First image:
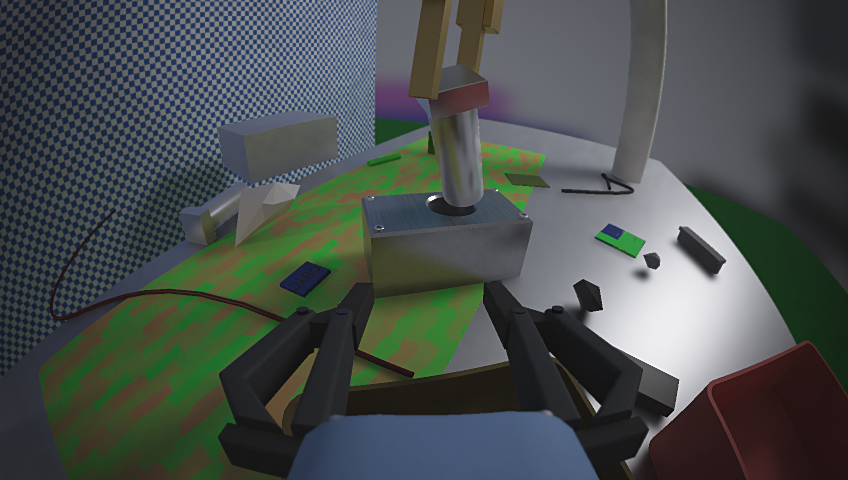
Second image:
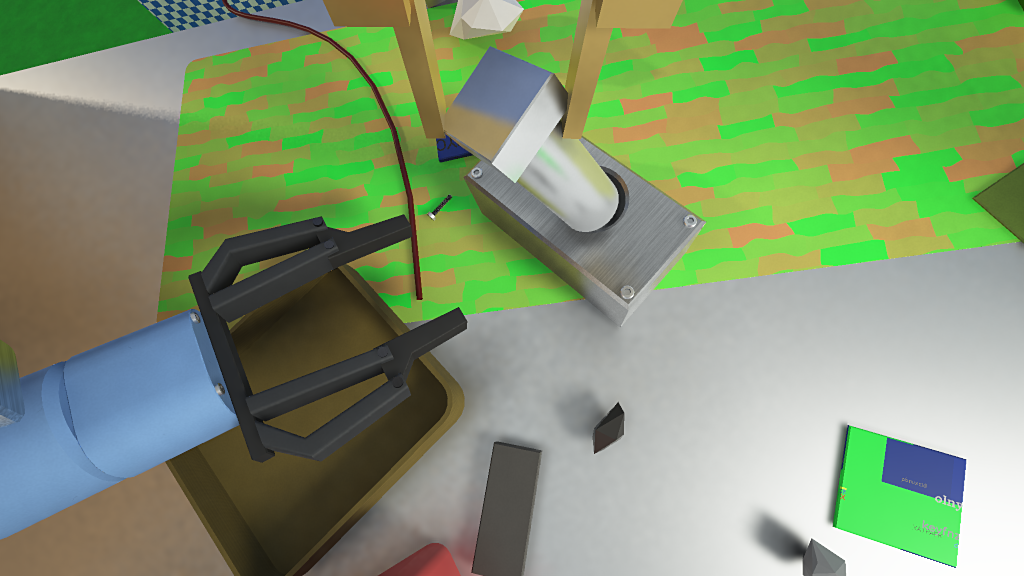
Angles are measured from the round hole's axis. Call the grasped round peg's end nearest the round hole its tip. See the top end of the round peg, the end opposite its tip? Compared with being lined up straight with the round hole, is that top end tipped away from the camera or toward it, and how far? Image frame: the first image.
Toward the camera, 21 degrees.
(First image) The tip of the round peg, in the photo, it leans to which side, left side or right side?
right
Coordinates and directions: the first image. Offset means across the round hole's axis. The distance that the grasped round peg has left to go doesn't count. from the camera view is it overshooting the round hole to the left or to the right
to the right
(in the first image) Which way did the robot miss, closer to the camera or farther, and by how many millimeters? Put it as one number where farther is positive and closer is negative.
-3.6 mm
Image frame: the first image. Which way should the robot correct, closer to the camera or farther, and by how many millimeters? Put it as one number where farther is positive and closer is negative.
+3.6 mm
